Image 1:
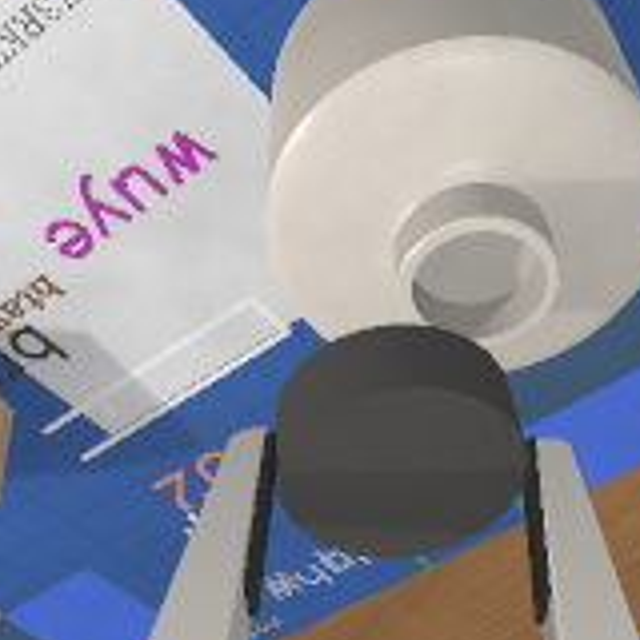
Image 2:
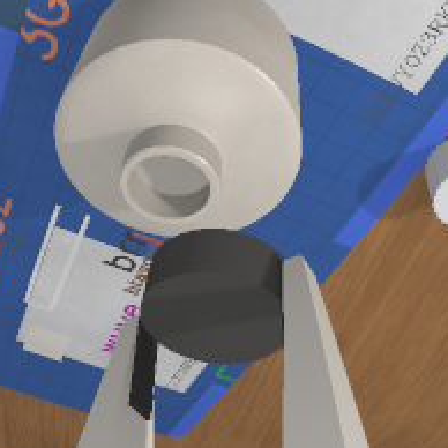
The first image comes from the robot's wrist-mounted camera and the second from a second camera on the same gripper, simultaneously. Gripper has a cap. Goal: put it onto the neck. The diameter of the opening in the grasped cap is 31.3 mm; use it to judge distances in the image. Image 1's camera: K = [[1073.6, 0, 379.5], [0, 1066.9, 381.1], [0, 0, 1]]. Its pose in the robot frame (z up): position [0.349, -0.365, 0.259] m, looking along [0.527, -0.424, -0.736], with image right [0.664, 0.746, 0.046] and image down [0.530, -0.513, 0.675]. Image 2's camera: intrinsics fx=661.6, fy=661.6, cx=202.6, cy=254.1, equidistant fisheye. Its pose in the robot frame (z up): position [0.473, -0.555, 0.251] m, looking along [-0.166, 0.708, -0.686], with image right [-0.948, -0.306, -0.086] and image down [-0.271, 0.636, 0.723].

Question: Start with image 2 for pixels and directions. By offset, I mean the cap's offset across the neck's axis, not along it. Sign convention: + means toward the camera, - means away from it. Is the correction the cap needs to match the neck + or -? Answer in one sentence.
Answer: The correction is -.
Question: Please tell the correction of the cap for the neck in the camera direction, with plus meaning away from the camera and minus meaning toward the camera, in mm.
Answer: +6.3 mm
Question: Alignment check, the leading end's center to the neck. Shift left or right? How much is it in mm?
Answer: 17.6 mm left
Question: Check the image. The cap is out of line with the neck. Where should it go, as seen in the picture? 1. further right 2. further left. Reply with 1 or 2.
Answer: 2
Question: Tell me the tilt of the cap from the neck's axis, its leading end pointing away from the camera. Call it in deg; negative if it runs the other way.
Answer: -2
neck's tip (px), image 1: (479, 287)
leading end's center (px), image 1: (393, 413)
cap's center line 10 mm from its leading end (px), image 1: (400, 461)
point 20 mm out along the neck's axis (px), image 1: (493, 359)
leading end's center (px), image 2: (221, 278)
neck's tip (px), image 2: (168, 188)
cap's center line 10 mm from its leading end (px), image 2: (216, 310)
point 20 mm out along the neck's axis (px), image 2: (159, 235)
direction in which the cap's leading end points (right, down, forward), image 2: [0.13, -0.74, 0.66]
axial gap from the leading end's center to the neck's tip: 38.0 mm
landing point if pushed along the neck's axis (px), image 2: (230, 180)
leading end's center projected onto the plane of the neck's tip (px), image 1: (381, 266)
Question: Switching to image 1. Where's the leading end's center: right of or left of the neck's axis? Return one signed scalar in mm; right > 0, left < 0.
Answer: -16.9
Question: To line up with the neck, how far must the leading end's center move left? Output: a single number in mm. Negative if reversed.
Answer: -16.9
